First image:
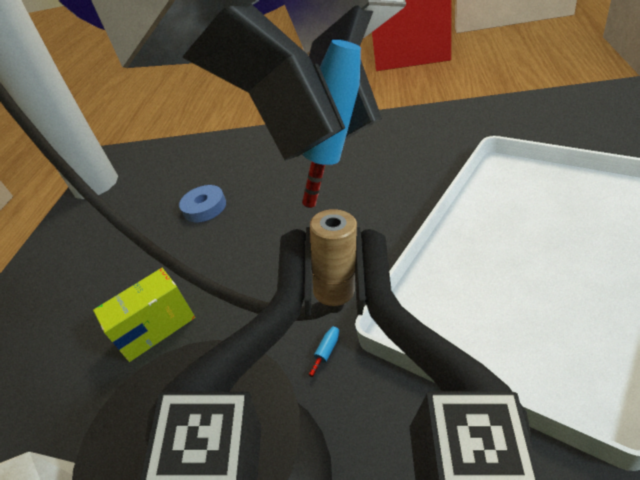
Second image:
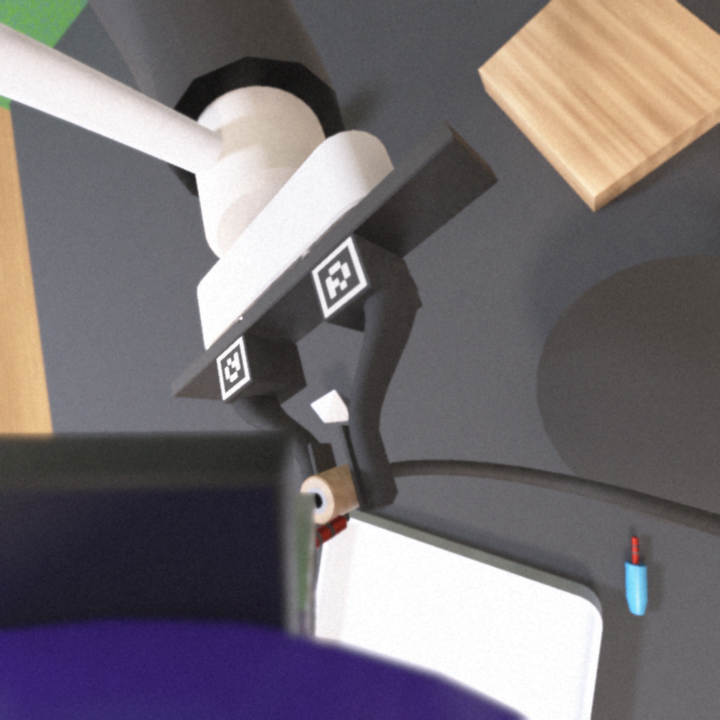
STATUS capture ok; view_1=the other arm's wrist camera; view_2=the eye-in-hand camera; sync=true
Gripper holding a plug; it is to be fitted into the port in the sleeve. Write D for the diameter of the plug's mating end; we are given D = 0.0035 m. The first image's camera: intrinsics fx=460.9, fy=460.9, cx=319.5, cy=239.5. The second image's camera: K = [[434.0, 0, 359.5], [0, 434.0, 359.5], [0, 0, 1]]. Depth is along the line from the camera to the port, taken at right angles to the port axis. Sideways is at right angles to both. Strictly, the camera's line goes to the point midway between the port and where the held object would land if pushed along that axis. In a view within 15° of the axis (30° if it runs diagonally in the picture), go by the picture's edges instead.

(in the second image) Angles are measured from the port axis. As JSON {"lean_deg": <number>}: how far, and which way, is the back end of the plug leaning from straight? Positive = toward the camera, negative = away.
{"lean_deg": -14}
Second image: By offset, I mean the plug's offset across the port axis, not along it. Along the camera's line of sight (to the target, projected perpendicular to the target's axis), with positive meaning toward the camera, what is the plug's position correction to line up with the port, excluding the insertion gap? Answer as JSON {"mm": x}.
{"mm": -5.8}
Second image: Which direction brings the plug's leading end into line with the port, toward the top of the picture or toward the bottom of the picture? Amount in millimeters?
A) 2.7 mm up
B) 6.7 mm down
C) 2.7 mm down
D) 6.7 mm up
D
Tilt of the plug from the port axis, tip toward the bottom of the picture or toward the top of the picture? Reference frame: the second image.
Up
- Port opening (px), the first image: [333, 222]
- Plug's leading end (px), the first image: [308, 205]
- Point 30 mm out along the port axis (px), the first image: [332, 103]
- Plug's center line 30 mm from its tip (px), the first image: [336, 87]
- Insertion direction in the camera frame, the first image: [0.02, 0.76, 0.65]
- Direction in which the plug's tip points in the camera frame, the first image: [-0.21, 0.80, 0.57]
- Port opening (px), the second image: [316, 500]
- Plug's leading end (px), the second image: [343, 520]
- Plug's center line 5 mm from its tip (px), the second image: [327, 531]
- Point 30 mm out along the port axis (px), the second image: [206, 549]
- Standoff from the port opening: 0.5 mm
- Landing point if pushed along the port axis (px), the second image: [345, 520]
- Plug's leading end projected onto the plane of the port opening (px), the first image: [308, 206]
